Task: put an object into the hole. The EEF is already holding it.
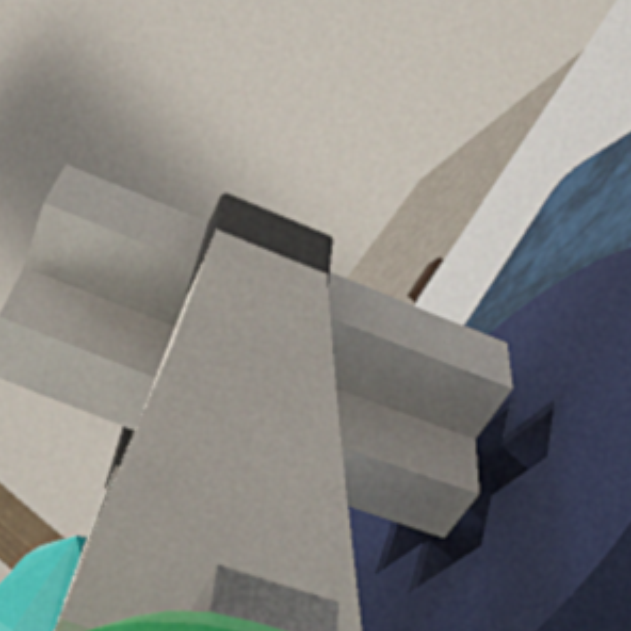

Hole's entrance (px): (463, 489)
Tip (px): (456, 437)
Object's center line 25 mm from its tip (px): (338, 394)
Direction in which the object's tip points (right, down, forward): [0.89, 0.36, 0.28]
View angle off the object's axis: 69°
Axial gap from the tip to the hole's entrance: 7 mm
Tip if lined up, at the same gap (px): (435, 466)
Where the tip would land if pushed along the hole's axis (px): (483, 461)
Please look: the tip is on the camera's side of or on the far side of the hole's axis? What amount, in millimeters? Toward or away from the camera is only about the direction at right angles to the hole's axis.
2 mm to the far side
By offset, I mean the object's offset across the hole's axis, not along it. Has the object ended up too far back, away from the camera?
Yes
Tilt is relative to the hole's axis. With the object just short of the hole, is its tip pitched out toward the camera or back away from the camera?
Back away from the camera
